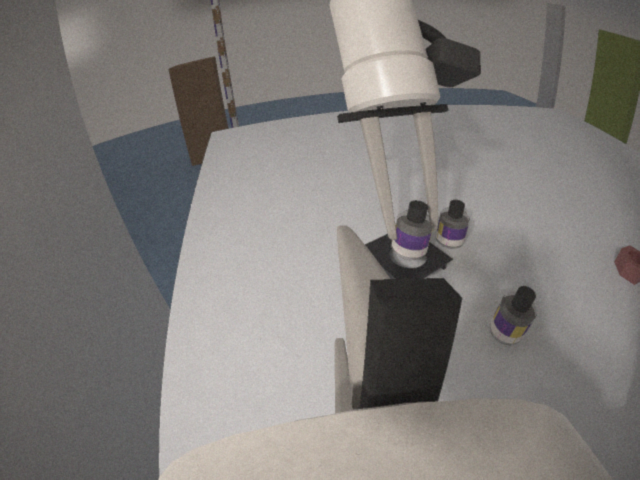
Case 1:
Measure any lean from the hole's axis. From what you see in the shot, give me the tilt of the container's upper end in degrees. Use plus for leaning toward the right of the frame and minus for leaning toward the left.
4°
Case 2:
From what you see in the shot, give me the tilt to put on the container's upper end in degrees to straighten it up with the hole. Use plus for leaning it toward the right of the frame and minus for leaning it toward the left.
-4°
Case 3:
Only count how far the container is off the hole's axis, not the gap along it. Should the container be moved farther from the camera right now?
Yes
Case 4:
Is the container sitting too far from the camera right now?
No
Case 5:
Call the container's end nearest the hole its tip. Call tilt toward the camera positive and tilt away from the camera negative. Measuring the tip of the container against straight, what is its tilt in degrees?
+3°
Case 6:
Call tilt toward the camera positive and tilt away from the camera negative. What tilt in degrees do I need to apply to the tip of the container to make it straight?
-3°
